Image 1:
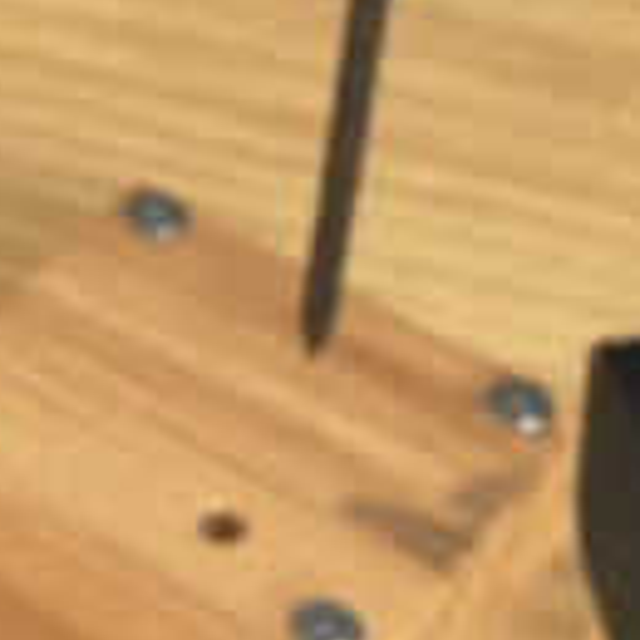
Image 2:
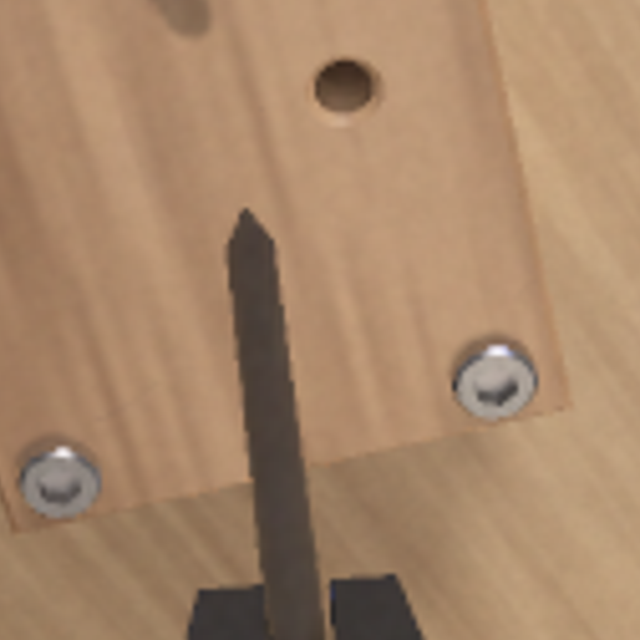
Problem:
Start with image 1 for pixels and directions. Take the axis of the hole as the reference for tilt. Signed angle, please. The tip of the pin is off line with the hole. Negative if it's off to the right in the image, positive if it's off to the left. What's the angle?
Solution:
-1.7°

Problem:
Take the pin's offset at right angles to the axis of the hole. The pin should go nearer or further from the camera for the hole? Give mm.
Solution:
Nearer, 6.0 mm.

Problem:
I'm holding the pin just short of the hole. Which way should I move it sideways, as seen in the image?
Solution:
Left.

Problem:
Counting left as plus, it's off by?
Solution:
-5.0 mm

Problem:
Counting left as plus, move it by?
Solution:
5.0 mm
